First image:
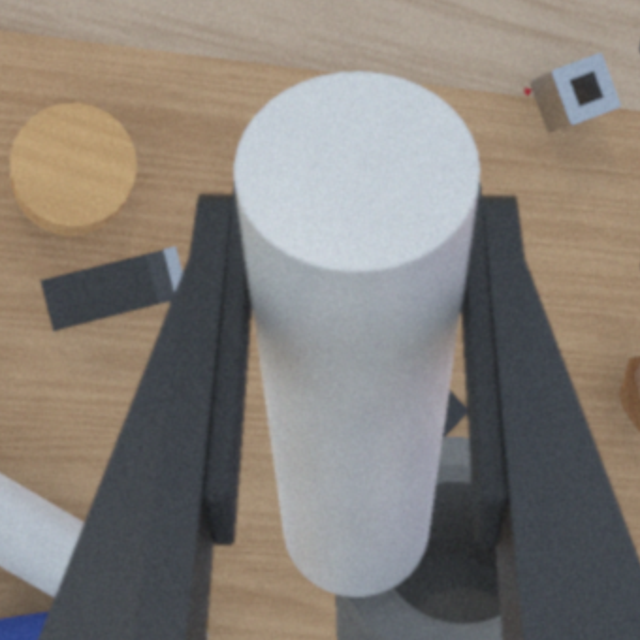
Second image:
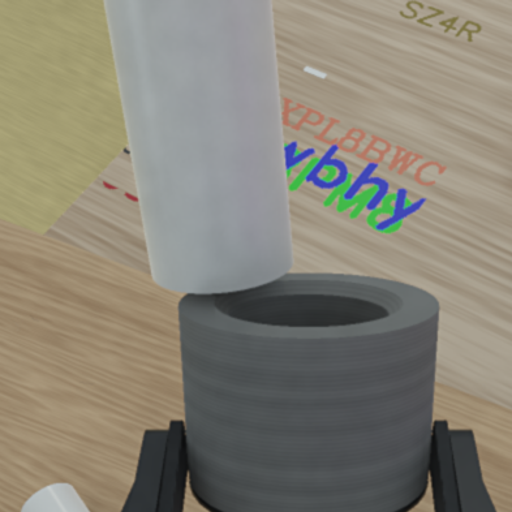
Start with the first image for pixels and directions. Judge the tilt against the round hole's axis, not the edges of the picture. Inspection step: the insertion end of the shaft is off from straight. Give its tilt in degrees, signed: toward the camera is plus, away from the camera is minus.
-9°
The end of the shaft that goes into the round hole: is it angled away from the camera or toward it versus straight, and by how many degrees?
Away from the camera, 9°
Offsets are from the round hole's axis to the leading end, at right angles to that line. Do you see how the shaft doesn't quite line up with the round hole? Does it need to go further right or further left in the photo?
It needs to go further right.
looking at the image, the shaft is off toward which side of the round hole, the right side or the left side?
the left side
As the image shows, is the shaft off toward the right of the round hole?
No
